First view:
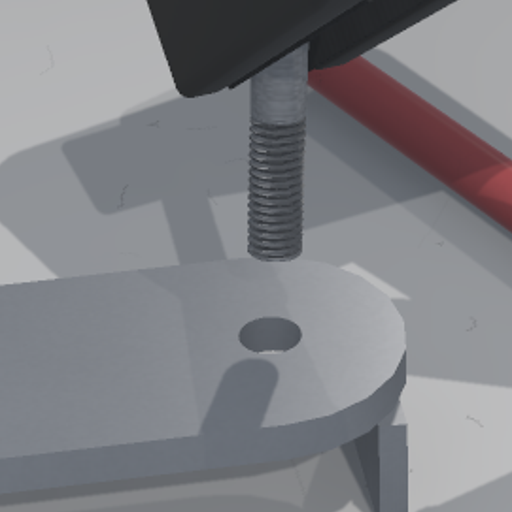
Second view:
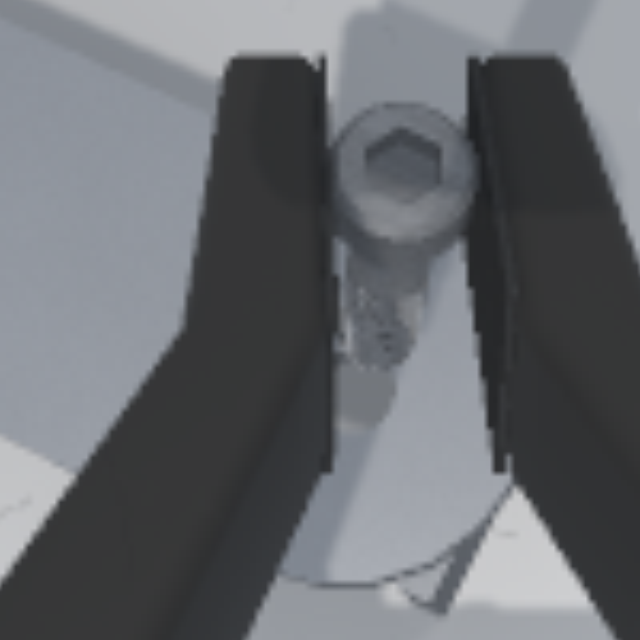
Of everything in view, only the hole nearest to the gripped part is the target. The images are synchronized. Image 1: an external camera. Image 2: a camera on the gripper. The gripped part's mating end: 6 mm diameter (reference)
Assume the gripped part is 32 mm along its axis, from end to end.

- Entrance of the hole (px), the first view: (270, 335)
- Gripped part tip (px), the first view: (274, 251)
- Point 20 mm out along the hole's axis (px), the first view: (263, 176)
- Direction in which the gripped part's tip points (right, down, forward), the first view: [-0.01, 0.93, 0.37]
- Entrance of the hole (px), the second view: (353, 390)
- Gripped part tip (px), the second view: (377, 334)
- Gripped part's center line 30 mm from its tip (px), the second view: (401, 177)
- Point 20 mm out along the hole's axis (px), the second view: (319, 336)
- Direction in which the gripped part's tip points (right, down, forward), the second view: [0.00, 0.44, 0.90]
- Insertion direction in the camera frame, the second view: [0.16, 0.33, 0.93]
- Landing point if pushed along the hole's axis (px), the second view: (388, 356)
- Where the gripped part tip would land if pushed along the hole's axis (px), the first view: (277, 314)

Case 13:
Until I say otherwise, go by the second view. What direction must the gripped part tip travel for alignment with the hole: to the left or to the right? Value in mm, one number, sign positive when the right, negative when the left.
-2.8

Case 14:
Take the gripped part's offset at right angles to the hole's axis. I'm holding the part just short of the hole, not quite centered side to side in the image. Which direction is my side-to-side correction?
Leftward.

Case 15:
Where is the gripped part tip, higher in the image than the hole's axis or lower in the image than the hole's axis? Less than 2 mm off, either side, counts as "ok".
Higher

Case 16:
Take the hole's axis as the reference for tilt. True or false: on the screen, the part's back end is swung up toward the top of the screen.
True

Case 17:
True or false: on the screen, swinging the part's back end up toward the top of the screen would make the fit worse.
True

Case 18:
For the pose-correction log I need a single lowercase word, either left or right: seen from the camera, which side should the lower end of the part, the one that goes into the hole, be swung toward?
right

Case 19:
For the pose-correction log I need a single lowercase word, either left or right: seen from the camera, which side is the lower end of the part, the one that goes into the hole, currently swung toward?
left

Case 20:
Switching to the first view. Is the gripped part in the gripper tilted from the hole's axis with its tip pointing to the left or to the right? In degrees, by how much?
Left, 4°

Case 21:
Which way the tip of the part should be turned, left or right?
It should be turned to the right.

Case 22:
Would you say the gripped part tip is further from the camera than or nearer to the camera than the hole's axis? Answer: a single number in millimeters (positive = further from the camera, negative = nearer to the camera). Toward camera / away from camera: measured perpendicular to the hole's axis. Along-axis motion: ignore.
3.7

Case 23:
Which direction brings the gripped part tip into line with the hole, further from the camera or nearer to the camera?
Nearer
